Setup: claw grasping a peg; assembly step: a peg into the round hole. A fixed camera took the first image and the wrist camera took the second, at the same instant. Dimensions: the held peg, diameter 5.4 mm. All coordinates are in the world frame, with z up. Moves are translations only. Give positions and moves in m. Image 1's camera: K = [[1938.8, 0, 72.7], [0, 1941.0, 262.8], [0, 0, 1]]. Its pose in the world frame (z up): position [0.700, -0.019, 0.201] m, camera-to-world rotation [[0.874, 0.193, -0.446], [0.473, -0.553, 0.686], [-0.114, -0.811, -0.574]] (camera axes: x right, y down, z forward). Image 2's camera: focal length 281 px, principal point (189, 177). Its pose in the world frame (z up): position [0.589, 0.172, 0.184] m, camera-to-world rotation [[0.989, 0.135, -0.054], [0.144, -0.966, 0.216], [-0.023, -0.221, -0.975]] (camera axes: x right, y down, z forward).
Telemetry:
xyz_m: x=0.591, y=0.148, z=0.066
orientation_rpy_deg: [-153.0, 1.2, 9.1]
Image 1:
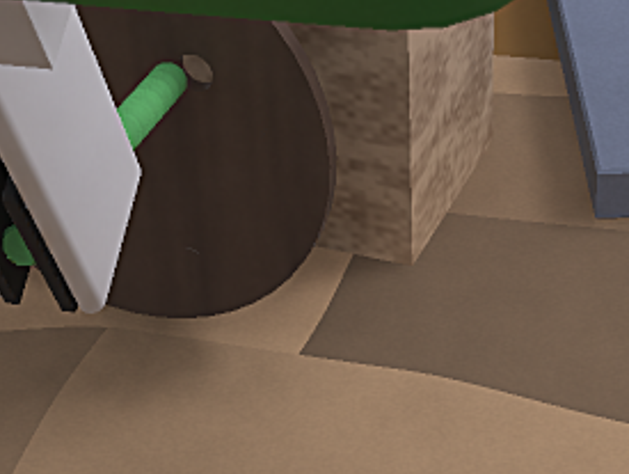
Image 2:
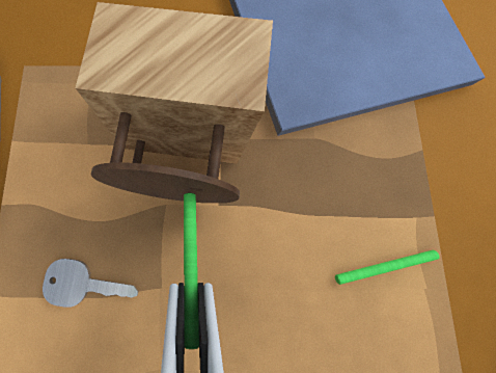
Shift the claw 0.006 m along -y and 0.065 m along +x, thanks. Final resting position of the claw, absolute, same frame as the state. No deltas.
x=0.656, y=0.142, z=0.066
